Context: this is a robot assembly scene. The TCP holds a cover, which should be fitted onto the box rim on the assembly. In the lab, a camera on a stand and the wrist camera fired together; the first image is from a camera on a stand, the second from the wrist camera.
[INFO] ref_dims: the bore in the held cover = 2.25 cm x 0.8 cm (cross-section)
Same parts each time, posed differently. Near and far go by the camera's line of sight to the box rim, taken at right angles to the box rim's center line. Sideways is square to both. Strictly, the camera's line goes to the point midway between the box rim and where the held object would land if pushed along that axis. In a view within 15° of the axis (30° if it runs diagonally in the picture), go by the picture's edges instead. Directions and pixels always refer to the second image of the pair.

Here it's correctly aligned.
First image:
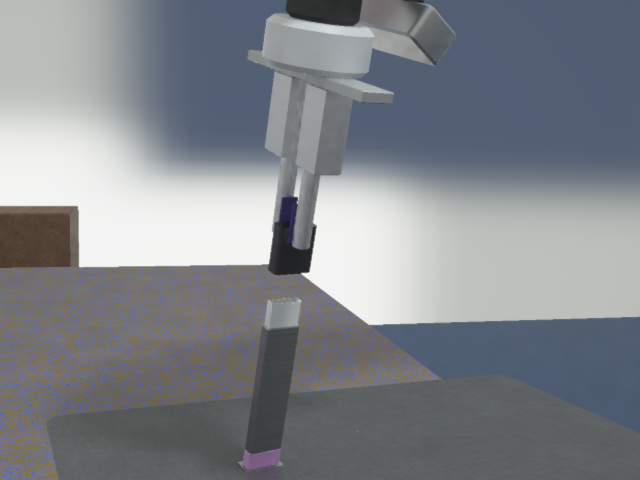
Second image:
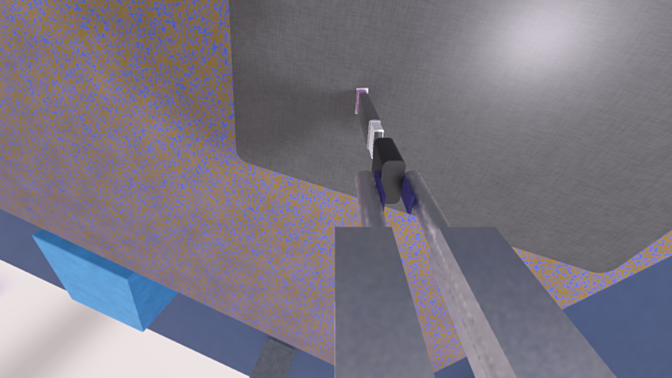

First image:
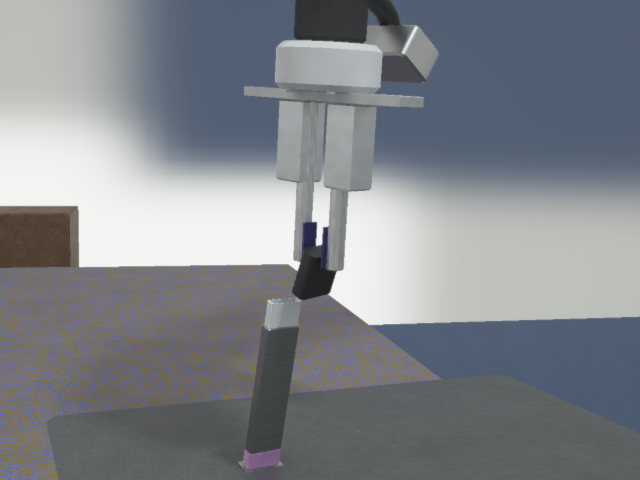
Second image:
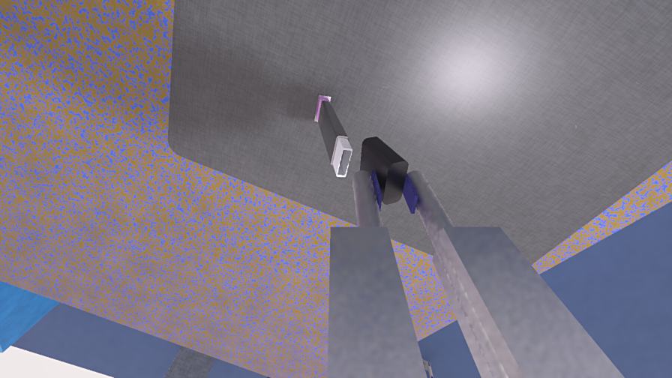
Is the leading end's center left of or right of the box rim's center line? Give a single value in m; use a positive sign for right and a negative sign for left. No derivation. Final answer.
0.0154

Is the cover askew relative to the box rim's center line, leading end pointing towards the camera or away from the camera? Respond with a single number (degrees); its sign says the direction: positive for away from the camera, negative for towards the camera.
-6

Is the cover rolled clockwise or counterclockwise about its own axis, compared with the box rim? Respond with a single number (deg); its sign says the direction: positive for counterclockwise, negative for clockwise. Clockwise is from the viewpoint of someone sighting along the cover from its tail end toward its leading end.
12

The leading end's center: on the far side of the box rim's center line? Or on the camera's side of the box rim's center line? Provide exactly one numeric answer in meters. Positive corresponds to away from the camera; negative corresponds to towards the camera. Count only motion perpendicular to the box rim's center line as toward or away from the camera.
-0.0016

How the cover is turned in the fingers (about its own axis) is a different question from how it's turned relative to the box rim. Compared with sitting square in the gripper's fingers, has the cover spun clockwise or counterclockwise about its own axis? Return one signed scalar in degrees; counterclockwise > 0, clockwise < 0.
-1

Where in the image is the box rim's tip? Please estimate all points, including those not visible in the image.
(344, 163)

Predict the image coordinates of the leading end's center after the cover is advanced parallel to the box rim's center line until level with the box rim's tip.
(365, 150)

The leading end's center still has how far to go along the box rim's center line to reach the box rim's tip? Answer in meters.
0.0094 m

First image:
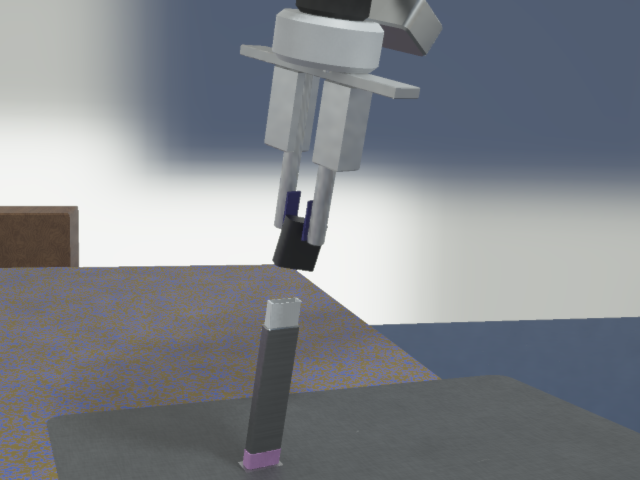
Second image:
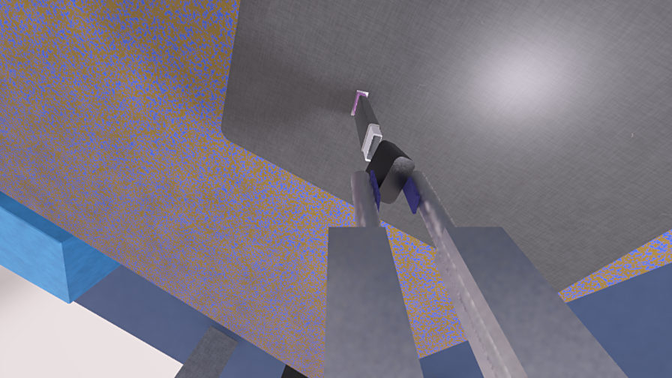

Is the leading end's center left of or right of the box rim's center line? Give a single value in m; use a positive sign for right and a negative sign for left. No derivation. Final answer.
0.0013

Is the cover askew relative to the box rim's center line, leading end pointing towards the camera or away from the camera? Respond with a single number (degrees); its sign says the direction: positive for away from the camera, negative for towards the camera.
4

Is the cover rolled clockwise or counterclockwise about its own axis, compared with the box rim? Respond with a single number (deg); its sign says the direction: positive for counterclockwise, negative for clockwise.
-11

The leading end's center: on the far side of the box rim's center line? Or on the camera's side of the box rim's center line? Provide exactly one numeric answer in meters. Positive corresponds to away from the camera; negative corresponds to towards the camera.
-0.0014

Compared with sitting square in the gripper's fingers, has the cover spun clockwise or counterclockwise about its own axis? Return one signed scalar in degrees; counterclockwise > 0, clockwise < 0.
-23

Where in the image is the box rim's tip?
(373, 148)

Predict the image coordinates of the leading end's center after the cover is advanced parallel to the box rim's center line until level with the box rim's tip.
(374, 145)

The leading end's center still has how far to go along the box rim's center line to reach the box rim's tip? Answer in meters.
0.0227 m

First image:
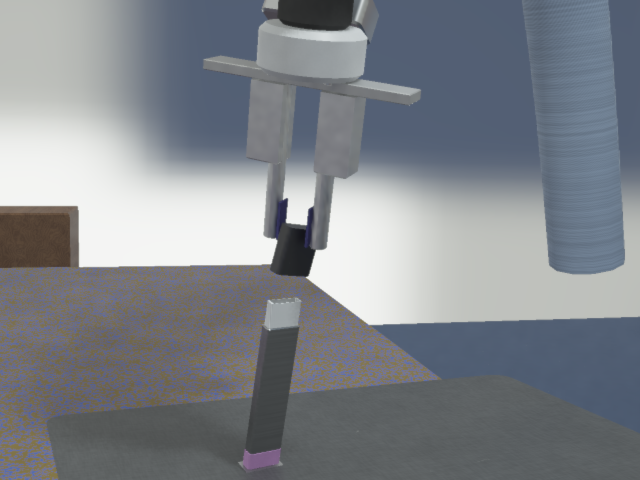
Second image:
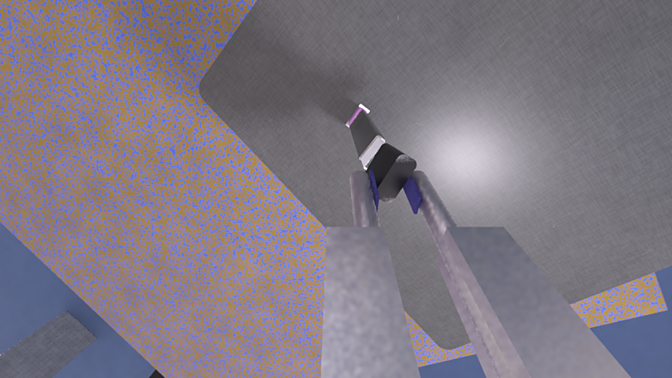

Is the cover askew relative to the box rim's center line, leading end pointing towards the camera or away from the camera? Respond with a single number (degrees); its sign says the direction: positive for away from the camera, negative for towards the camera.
6

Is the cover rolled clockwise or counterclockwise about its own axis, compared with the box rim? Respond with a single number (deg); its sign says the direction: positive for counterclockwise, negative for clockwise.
6

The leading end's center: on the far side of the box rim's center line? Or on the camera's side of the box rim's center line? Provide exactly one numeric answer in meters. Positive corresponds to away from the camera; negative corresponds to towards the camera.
-0.0038

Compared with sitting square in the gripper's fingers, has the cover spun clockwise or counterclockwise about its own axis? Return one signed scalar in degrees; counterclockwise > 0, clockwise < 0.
-29

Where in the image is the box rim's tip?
(376, 158)

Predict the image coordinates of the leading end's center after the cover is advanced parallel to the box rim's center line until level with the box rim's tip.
(375, 153)

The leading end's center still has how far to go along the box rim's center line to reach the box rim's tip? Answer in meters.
0.0168 m

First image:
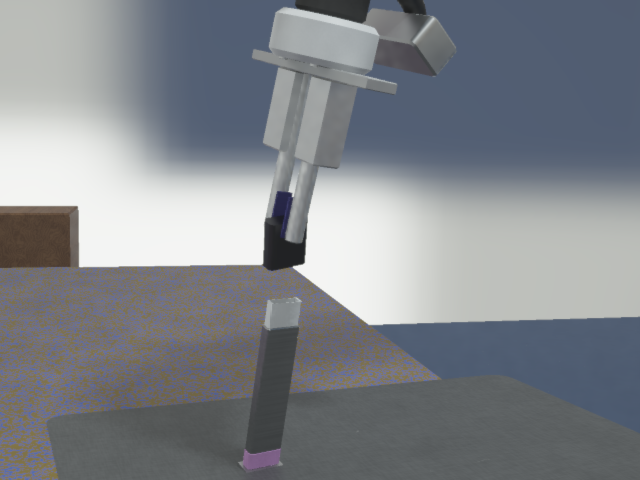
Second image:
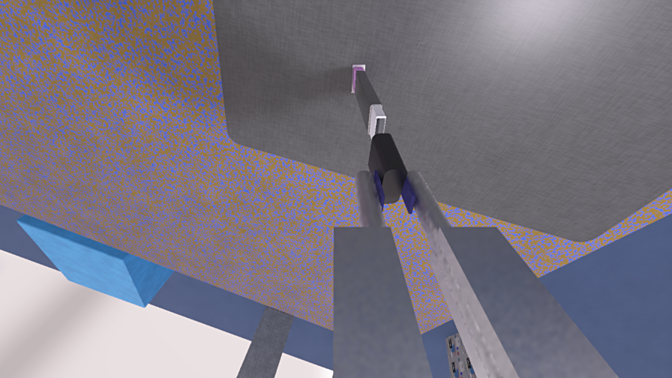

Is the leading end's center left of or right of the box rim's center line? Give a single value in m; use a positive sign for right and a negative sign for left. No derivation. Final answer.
-0.0045

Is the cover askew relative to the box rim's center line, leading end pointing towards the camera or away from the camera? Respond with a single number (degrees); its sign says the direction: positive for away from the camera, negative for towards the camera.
-8

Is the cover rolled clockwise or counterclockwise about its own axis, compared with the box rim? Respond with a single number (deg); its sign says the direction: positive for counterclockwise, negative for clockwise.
0

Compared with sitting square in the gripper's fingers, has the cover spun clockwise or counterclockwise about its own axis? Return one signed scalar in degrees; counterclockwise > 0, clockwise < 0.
-1

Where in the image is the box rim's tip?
(379, 131)

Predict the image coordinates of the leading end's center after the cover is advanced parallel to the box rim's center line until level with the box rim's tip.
(372, 133)

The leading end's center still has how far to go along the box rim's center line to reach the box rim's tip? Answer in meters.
0.0225 m
